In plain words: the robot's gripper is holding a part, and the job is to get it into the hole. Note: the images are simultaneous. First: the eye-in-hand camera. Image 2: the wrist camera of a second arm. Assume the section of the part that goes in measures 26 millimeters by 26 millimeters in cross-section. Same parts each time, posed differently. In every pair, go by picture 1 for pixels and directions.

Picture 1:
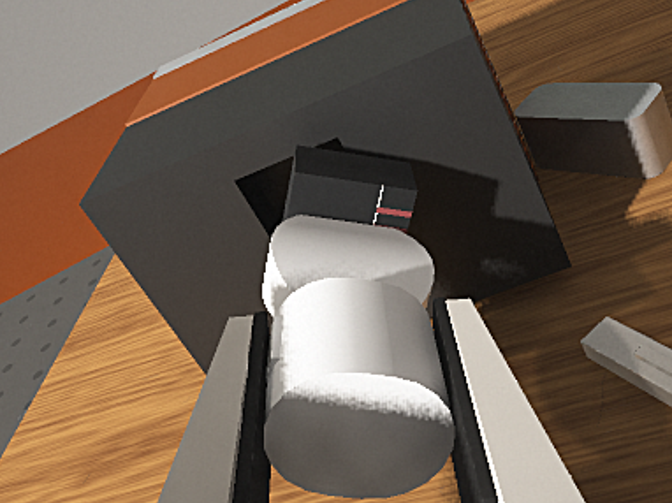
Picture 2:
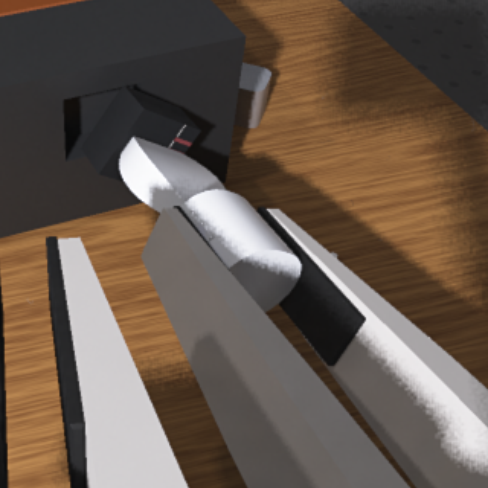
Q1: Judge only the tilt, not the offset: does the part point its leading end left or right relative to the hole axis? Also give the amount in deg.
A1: Left, 3°
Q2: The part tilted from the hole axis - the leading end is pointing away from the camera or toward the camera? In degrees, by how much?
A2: Away, 4°
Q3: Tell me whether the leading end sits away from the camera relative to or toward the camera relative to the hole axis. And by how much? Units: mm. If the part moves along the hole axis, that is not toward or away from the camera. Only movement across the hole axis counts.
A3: Toward, 3.8 mm
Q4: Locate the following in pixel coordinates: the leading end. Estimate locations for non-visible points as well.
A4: (342, 201)
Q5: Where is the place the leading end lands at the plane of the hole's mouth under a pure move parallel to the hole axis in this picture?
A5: (343, 193)

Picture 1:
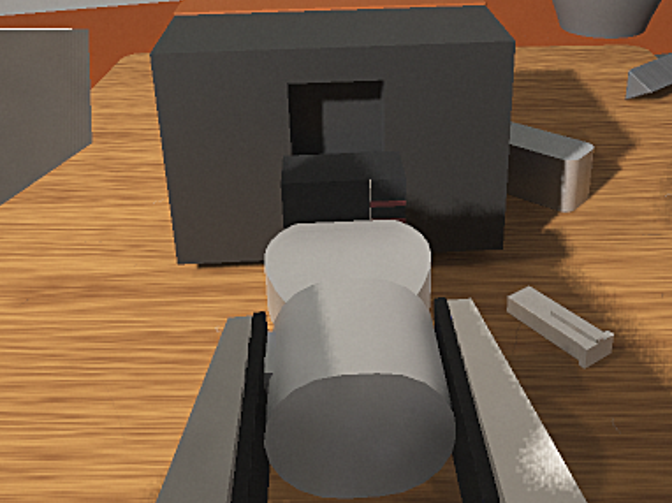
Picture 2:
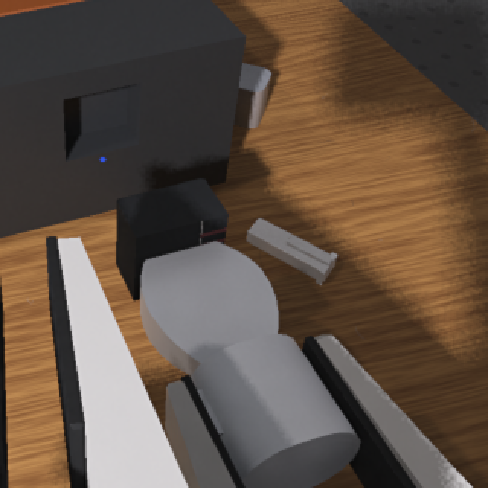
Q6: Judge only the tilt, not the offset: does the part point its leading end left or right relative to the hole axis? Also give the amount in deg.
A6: 0°
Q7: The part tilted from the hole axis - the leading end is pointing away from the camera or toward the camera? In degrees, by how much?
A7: 0°
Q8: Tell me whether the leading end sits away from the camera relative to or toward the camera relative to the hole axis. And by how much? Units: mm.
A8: Toward, 0.3 mm
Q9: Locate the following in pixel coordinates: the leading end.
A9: (342, 202)
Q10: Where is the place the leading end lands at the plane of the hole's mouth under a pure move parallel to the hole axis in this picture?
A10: (337, 125)

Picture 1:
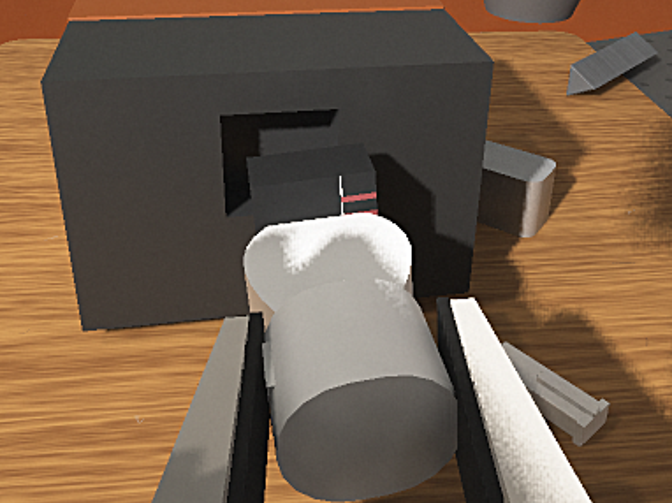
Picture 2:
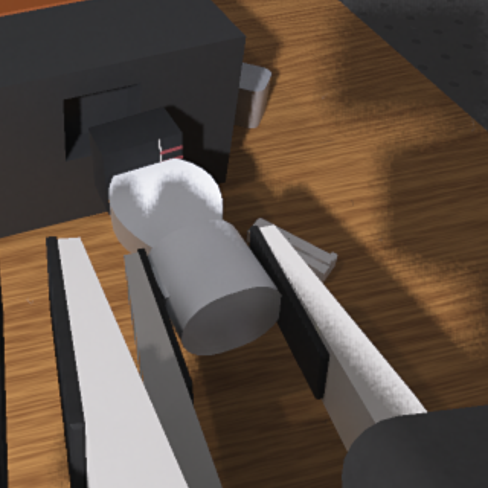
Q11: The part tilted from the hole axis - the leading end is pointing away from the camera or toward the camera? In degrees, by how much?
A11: Away, 1°
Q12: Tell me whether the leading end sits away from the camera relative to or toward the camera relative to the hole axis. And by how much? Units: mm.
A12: Away, 5.5 mm
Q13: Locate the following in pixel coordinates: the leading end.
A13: (309, 198)
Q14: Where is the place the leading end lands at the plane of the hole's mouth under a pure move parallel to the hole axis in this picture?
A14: (304, 179)

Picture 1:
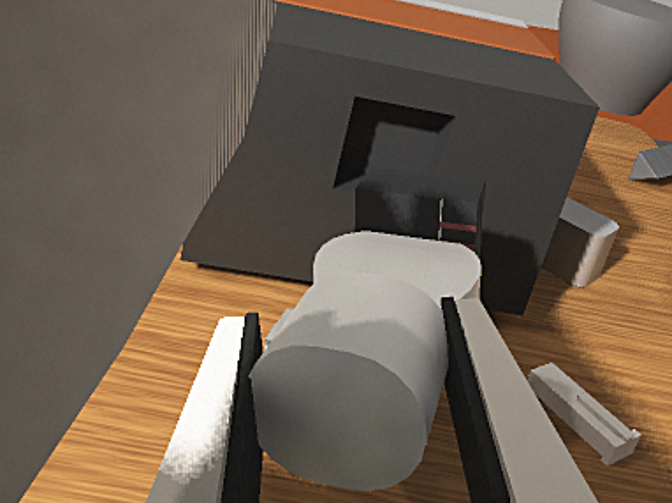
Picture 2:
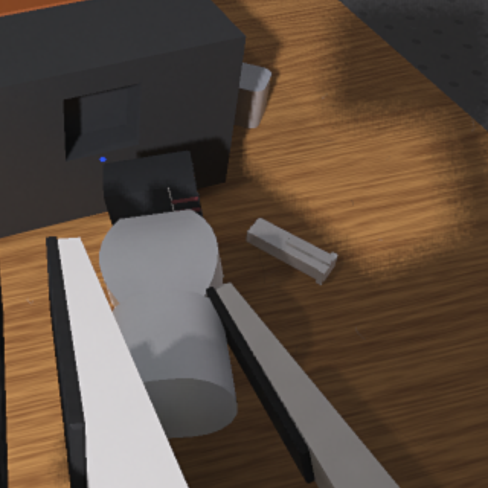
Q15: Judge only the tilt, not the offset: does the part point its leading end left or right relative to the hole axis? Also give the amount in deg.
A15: Right, 17°
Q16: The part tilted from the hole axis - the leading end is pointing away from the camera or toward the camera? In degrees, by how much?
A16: Away, 11°
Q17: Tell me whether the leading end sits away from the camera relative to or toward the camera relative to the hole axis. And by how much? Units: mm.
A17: Away, 5.7 mm
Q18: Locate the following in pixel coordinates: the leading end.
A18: (426, 224)
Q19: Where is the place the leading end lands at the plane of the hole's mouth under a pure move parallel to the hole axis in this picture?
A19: (411, 168)

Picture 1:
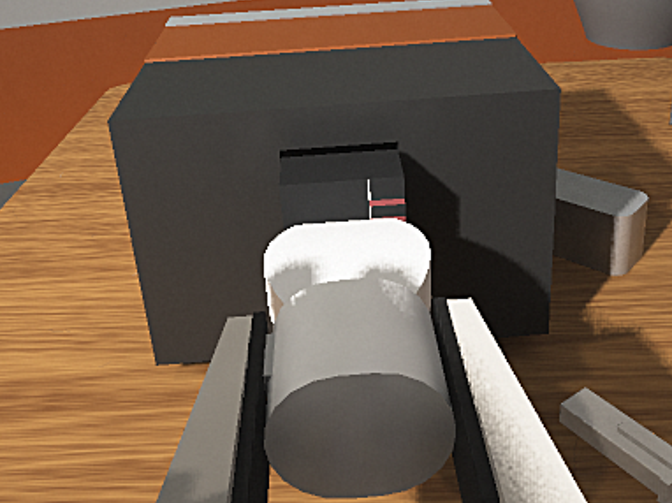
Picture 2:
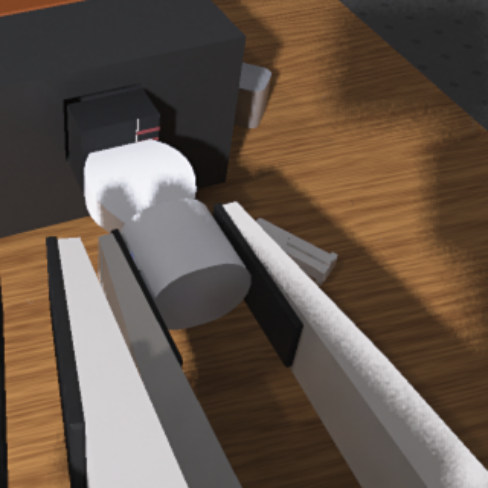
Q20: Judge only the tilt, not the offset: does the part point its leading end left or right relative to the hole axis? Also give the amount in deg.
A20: 0°
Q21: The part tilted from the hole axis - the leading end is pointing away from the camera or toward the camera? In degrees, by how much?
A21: 0°
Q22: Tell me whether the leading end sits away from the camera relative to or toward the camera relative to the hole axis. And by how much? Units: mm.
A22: 0.0 mm
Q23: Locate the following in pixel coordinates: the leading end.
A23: (343, 201)
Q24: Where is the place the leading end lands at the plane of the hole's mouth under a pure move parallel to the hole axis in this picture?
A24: (342, 198)
